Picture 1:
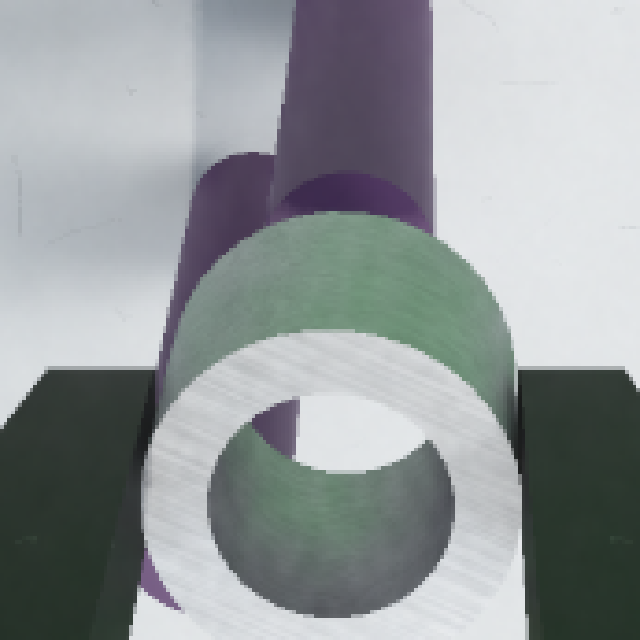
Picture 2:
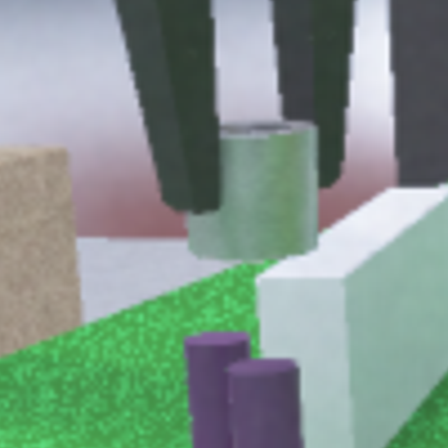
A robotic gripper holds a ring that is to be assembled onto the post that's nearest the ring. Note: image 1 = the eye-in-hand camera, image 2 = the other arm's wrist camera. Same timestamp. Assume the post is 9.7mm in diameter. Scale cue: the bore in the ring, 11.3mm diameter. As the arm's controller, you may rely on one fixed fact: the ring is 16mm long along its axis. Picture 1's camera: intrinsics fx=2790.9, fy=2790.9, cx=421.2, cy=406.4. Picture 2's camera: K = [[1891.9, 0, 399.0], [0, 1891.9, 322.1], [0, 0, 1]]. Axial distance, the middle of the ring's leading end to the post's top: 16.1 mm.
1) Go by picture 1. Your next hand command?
It's lined up and straight, so guide it straight on.
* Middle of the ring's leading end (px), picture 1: [343, 371]
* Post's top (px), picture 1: [348, 253]
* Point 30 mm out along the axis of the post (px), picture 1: [333, 496]
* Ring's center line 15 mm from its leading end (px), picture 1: [332, 496]
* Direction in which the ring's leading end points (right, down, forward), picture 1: [0.01, -0.39, 0.92]
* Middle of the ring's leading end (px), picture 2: [253, 249]
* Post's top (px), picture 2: [262, 365]
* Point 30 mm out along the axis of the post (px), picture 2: [247, 144]
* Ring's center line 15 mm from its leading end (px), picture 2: [249, 136]
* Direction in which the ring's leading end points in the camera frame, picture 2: [0.02, 0.97, 0.23]
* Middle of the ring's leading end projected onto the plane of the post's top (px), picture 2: [262, 366]
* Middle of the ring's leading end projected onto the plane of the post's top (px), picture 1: [351, 252]
